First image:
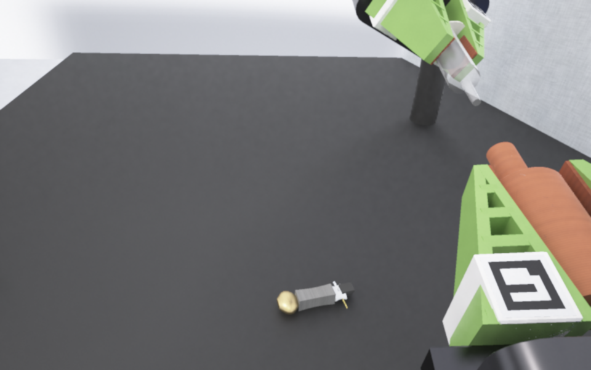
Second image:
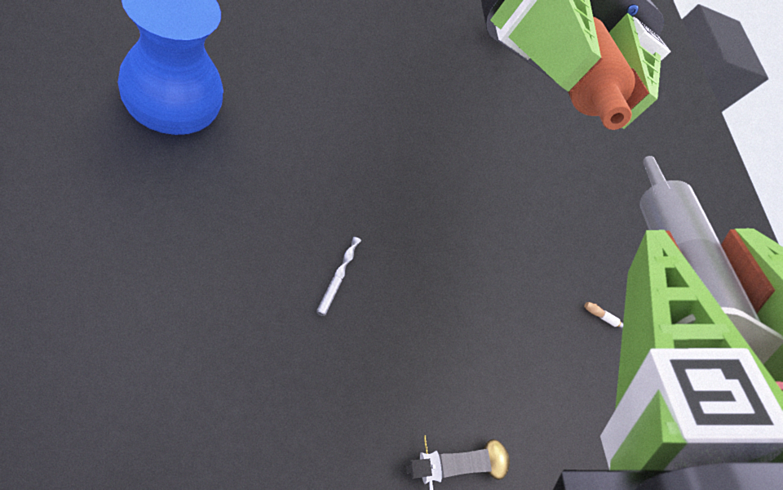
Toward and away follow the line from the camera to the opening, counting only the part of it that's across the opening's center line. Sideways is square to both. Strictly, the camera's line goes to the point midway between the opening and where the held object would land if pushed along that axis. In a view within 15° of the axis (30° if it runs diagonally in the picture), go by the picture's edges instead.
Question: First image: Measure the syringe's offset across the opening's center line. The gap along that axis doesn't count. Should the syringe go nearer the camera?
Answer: No

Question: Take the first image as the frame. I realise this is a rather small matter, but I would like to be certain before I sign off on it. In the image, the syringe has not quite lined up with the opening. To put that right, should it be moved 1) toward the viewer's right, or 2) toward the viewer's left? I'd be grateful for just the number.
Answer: 2

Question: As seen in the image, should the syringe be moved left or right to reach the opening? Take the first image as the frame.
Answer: Left

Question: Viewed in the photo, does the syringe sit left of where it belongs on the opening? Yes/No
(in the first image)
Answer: No

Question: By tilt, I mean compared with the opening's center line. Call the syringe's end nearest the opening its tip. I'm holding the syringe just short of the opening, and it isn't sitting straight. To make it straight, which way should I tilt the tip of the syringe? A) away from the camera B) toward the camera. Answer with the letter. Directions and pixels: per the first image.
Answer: A
